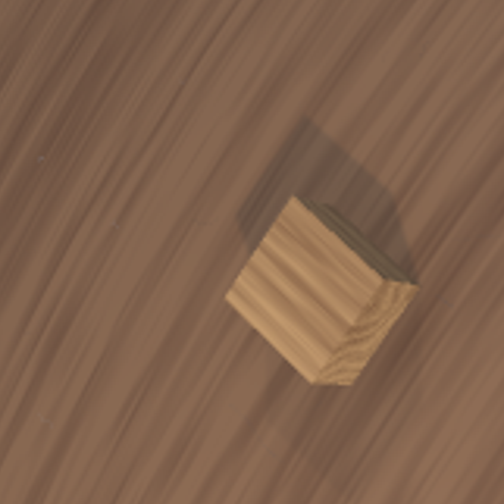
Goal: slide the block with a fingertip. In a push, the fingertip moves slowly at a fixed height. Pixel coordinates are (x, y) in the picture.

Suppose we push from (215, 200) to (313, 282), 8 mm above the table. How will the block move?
It slides along with almost no turn.
